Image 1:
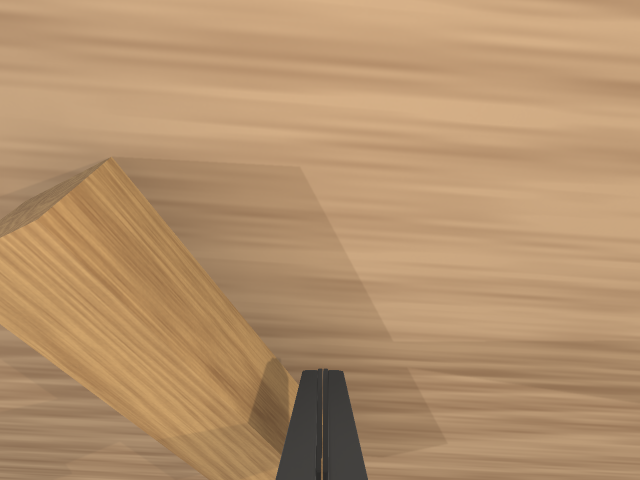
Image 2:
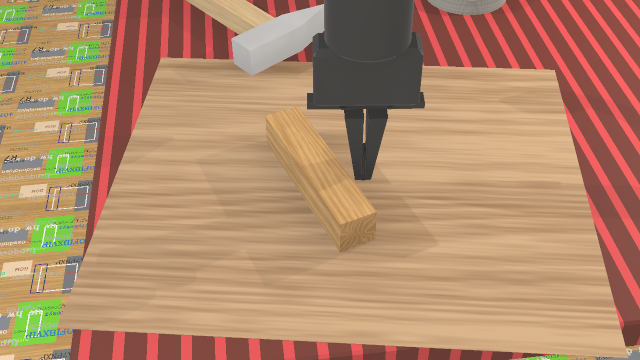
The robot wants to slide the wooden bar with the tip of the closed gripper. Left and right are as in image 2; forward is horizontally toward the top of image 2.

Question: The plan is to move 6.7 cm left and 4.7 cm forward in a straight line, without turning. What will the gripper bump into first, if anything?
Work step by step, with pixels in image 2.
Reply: Path of the gripper's tip: [362, 176] to [281, 139]
Height above the table: 1.2 cm to 1.2 cm
After 1.5 cm, a finger hits the wooden bar at [337, 159].
Answer: The wooden bar
